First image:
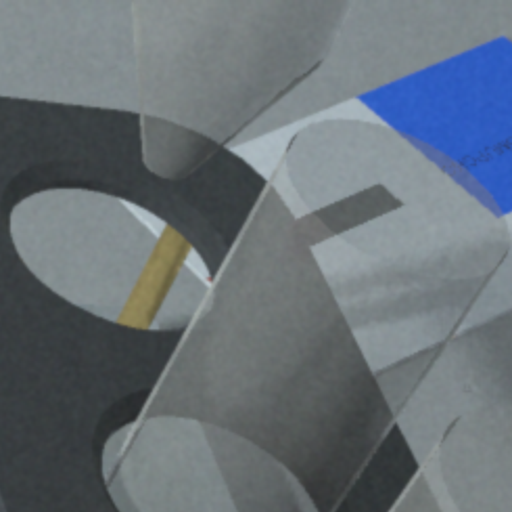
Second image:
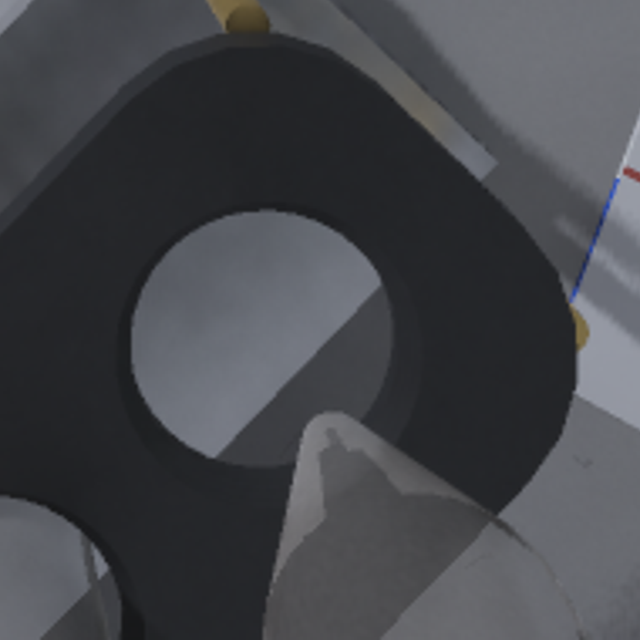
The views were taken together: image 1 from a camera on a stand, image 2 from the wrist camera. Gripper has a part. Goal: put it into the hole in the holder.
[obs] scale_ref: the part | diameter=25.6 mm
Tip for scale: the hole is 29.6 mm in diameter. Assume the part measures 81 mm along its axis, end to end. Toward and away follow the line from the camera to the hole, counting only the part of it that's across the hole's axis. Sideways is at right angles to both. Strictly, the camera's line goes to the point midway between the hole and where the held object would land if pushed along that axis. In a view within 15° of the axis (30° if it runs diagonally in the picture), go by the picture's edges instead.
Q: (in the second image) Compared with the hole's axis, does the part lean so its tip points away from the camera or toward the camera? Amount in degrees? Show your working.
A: Tip at (334, 444)
20 mm back along its center line: (407, 621)
If it were straight, that would be at (420, 631)
The difference has a component of 14.2 px toward the camera
At about 11.86 px/mm, that's 14.2 / 11.86 = 1.2 mm
Its back end leans asin(1.2 / 20) = 3° that way, so its tip points away from the camera
=> away, 3°
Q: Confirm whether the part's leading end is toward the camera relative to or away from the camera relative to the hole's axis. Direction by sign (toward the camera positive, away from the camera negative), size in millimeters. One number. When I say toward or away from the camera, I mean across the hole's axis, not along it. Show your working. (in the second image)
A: The second image: tip at (334, 444), hole at (269, 355)
The first image: tip at (166, 163), hole at (119, 242)
Let g be the gap along the axis, d the offset away from the second image's camera, and s the offset to the right in the second image
s ≈ 2.4 mm
In the second image it looks 8.5 mm out along the axis: 0.62 g + 0.79 d - 0.01 s = 8.5
In the first image it looks 0.8 mm across the axis (right is positive): 0.98 d - 0.2 s = 0.8
Solving: g = 12.1 mm, d = 1.3 mm
=> -1.3
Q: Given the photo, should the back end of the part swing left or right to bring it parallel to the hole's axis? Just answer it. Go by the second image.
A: right
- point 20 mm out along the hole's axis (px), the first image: (180, 121)
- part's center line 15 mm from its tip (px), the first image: (207, 67)
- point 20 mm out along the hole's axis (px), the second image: (335, 508)
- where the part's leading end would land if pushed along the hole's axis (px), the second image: (294, 357)
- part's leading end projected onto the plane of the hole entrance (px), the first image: (130, 235)
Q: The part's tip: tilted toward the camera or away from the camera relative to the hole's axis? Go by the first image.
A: away
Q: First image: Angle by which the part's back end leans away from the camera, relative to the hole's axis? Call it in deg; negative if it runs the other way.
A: -3
